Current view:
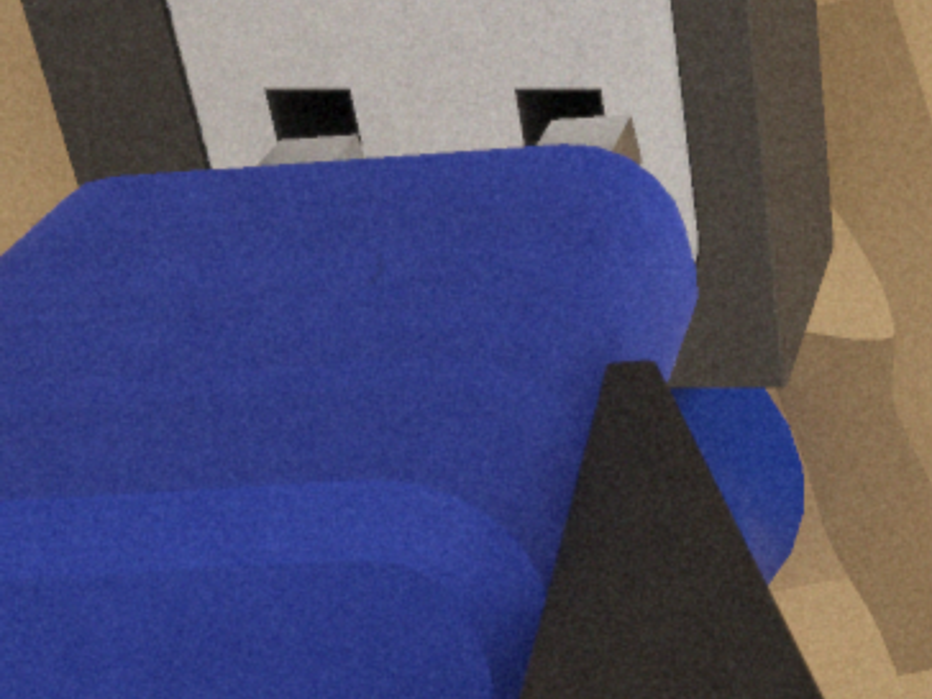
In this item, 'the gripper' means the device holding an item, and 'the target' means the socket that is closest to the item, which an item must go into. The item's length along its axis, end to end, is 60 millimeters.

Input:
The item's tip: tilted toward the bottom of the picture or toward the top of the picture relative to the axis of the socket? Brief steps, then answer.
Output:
Tip at x=463, y=148
50 mm back along its center line: x=184, y=542
If it were straight, that would be at x=154, y=473
The difference has a component of 74.9 px toward the bottom of the picture
At about 16.46 px/mm, that's 74.9 / 16.46 = 4.6 mm
Its back end leans asin(4.6 / 50) = 5° that way, so its tip points toward the top of the picture
Answer: Up

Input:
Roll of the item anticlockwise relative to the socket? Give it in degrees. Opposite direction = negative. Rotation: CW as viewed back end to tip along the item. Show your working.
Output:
Across its tip, its midline runs from x=456, y=124 to x=470, y=171
Matched to the socket, that would run from x=458, y=124 to x=468, y=171
So it's rolled about 4° anticlockwise
Answer: 4

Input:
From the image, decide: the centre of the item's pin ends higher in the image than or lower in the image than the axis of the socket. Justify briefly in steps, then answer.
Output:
Tip at x=463, y=148, socket at x=437, y=118
Gap along the axis ≈ 14.2 mm
Pushed straight in, it lands at x=516, y=91
Its miss has a component of 27.5 px toward the top of the picture
Scale that way ≈ 11.25 px/mm
Offset = 27.5 / 11.25 = 2.4 mm
Answer: Higher

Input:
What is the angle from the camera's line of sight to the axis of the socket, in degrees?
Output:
28

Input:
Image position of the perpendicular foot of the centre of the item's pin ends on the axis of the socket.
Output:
x=377, y=176
